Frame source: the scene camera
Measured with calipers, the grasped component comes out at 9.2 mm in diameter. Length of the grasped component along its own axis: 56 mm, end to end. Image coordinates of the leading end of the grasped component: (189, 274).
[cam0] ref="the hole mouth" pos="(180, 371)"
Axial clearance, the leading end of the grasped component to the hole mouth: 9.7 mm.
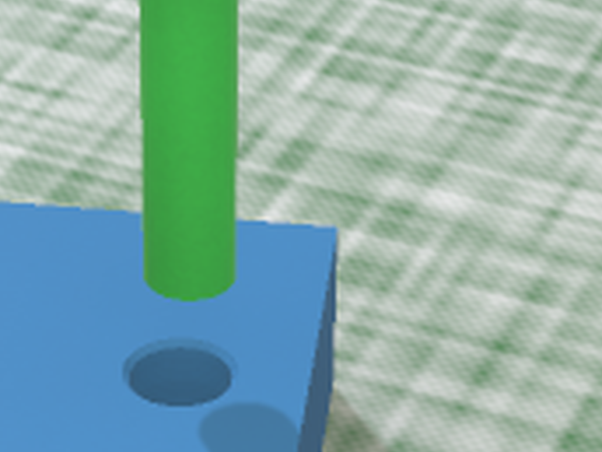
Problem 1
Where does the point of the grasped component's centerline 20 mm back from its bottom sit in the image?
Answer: (189, 99)

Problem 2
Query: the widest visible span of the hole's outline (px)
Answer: 103

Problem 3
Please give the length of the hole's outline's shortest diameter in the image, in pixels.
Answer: 60

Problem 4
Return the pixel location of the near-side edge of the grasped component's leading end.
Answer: (190, 300)

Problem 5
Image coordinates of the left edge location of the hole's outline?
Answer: (128, 372)

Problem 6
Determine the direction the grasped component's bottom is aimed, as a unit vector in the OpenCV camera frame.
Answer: [-0.01, 0.84, 0.55]

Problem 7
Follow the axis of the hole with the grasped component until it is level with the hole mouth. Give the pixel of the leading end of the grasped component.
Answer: (190, 354)

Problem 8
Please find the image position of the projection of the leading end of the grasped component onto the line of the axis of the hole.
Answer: (180, 291)

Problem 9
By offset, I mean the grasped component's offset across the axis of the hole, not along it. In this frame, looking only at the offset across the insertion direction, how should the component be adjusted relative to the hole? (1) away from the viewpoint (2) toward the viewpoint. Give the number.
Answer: 2

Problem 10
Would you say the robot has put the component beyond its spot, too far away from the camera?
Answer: Yes

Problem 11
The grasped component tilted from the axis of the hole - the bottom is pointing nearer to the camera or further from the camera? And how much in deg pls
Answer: 0°

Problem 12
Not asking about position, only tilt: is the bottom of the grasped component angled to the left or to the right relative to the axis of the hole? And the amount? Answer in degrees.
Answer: 0°

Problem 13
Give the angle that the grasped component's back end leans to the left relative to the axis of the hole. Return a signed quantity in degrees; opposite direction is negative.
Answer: 0

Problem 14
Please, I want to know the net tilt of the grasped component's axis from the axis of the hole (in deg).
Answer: 0
